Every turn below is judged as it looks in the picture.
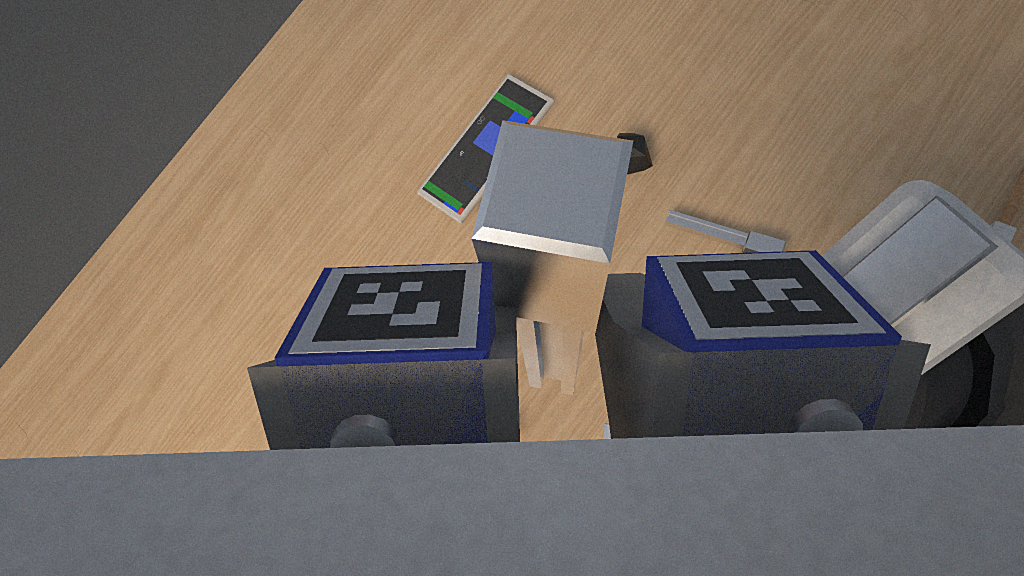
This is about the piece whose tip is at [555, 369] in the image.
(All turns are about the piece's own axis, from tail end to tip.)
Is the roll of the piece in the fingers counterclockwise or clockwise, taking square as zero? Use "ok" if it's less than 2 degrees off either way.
Clockwise

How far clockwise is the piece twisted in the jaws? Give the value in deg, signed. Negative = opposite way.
+14

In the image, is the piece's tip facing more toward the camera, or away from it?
Away
